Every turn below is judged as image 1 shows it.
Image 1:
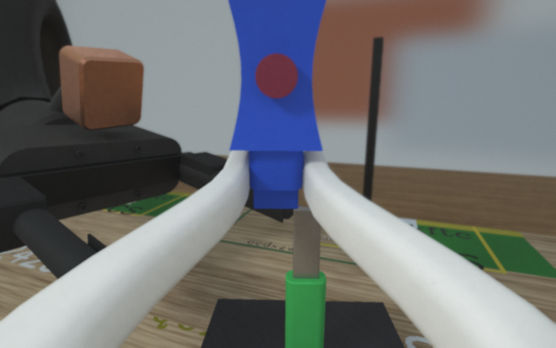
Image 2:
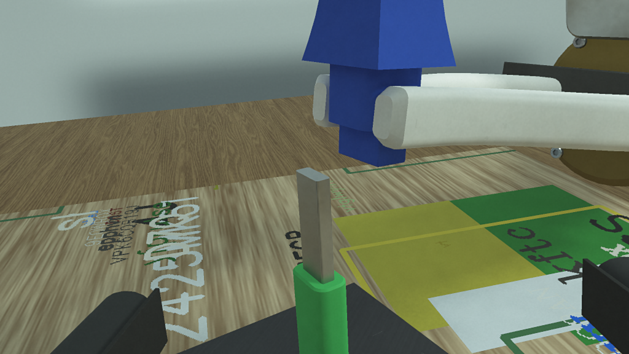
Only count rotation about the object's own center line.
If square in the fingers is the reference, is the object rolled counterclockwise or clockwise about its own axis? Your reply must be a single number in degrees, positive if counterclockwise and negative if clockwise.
0

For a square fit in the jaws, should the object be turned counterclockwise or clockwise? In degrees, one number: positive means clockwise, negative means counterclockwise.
0
